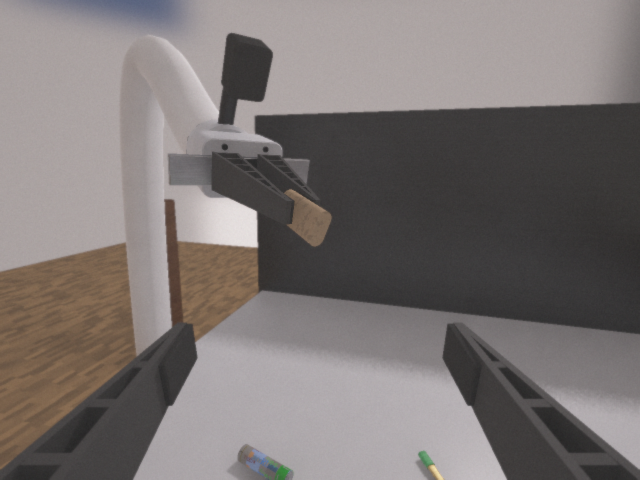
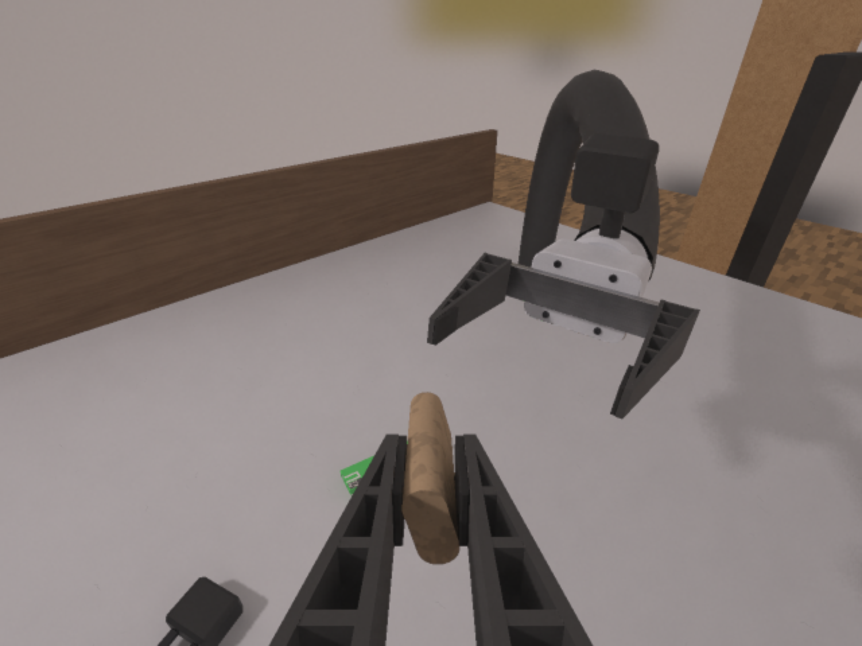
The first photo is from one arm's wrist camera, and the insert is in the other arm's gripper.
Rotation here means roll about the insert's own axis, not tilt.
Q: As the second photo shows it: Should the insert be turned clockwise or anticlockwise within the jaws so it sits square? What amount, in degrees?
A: 15° clockwise
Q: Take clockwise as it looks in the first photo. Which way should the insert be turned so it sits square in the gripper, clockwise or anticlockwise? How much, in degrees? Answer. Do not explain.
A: 15° anticlockwise
